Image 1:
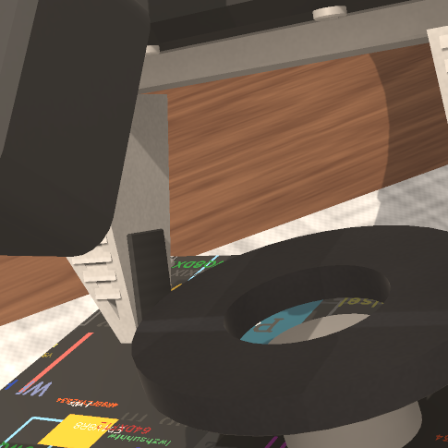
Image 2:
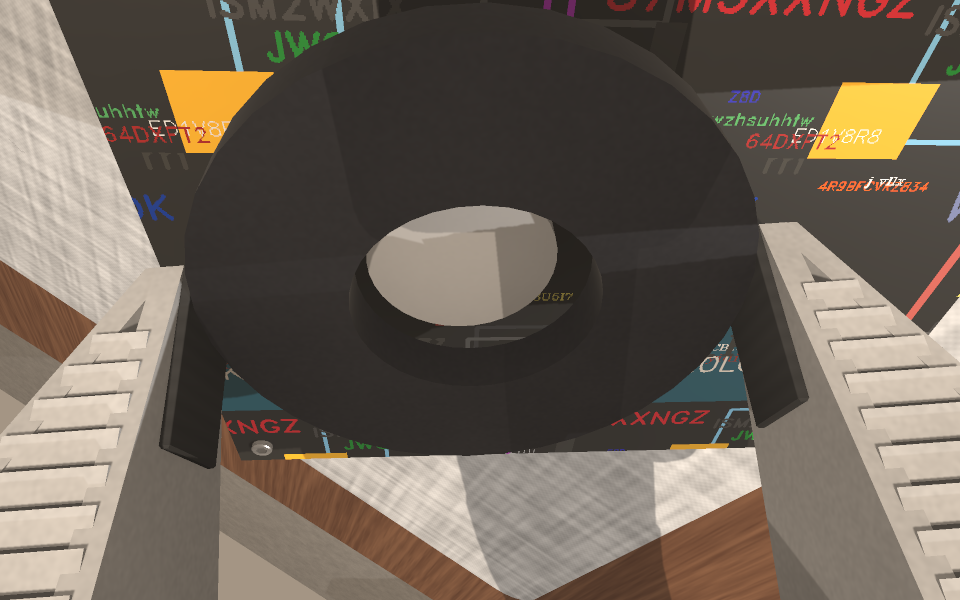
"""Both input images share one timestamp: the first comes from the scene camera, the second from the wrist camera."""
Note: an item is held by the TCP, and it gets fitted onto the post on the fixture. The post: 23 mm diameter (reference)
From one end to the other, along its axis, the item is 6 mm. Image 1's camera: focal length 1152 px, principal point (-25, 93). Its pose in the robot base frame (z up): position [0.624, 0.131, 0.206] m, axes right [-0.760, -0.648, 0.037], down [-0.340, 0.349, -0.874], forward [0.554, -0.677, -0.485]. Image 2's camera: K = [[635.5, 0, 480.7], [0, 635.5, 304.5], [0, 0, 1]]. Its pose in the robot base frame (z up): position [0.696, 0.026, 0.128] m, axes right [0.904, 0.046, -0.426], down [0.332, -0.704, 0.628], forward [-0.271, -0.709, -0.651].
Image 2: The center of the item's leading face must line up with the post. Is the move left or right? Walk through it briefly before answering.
Leading end at (474, 270), post at (462, 261)
Gap along the axis ≈ 2.0 mm
Pushed straight on, it lands at (473, 258)
Its miss has a component of 10.9 px right
Scale that way ≈ 8.3 px/mm
Offset = 10.9 / 8.3 = 1.3 mm
Answer: left
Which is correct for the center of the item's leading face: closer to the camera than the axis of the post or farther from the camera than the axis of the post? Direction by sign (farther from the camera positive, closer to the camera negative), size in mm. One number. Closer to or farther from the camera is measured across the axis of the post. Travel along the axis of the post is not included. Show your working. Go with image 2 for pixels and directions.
Image 2: leading end at (474, 270), post at (462, 261)
Image 1: leading end at (315, 336), post at (326, 346)
Let g be the gap along the axis, d the offset away from image 2's camera, and s the offset to the right in image 2
s ≈ 1.3 mm
In image 2 it looks 1.1 mm out along the axis: 0.66 g + 0.75 d - 0.01 s = 1.1
In image 1 it looks 2.0 mm out along the axis: 0.9 g + 0.38 d + 0.21 s = 2.0
Solving: g = 2.1 mm, d = -0.3 mm
Answer: -0.3
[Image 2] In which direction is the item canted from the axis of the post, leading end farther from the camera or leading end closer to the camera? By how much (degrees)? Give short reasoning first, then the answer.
If it were straight, the item would be seen about 42° from end-on
It's seen about 42° from end-on
Its back end leans 42 - 42 = 0°
Answer: 0°
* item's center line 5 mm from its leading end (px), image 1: (307, 310)
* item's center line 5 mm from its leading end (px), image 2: (476, 299)
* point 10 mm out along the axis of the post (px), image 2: (465, 321)
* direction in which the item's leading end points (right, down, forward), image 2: [-0.06, -0.71, 0.70]
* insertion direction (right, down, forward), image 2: [-0.06, -0.71, 0.70]
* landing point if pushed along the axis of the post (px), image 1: (318, 347)
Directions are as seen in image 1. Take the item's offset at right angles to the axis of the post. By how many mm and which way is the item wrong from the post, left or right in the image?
1.3 mm left
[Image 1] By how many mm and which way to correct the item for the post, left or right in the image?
1.3 mm right
